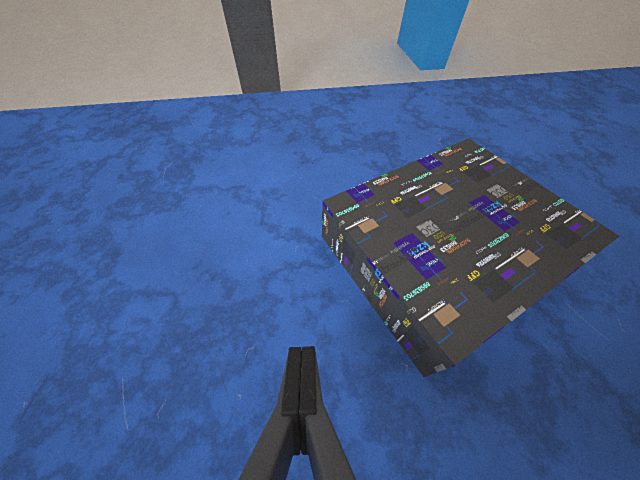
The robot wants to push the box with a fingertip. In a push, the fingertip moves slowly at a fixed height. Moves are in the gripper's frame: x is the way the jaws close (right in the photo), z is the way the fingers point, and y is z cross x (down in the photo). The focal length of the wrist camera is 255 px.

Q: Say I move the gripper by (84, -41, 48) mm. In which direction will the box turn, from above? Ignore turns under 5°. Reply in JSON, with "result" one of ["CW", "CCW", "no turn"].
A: {"result": "no turn"}

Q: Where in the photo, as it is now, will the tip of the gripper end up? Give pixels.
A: (450, 235)
